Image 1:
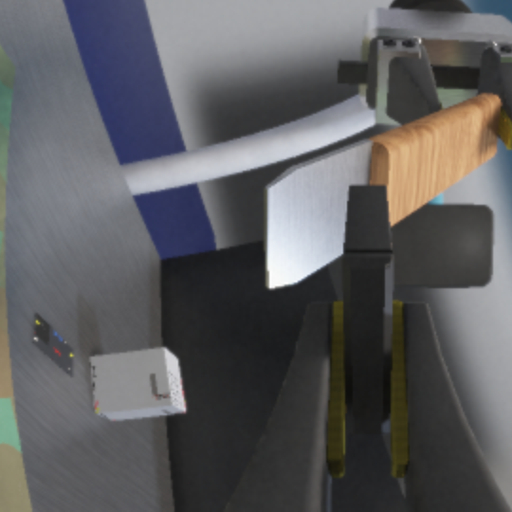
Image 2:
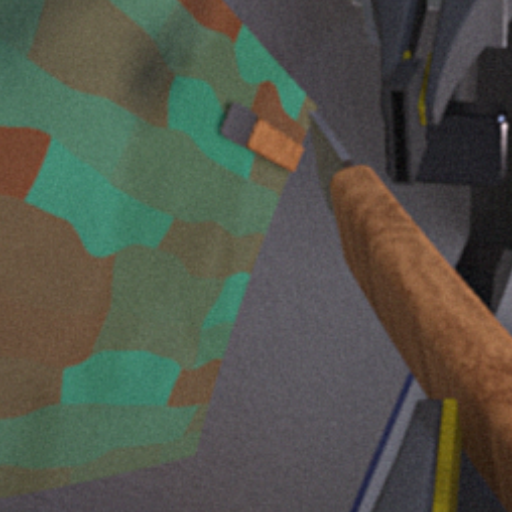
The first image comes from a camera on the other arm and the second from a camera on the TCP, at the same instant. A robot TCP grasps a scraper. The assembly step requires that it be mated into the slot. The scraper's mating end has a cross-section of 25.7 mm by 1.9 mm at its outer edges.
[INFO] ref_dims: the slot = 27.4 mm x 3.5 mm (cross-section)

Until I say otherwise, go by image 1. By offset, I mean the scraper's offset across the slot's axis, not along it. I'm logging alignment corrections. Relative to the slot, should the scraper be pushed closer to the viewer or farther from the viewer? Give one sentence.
It should be pushed closer to the viewer.
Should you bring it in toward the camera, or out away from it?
In toward the camera
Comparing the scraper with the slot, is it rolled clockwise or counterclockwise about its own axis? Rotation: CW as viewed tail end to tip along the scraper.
Counterclockwise
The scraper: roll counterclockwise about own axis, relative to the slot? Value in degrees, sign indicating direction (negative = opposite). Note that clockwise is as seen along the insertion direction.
3
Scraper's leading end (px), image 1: (266, 240)
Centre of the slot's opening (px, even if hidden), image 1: (367, 267)
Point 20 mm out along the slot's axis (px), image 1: (367, 218)
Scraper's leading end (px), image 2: (315, 149)
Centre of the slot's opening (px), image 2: (399, 137)
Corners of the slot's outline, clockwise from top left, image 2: (390, 90), (403, 90), (408, 181), (395, 180)
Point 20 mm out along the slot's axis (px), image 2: (383, 172)
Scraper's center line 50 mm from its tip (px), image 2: (379, 250)
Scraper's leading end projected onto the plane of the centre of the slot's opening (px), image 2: (331, 127)
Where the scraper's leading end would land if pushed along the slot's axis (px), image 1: (253, 275)
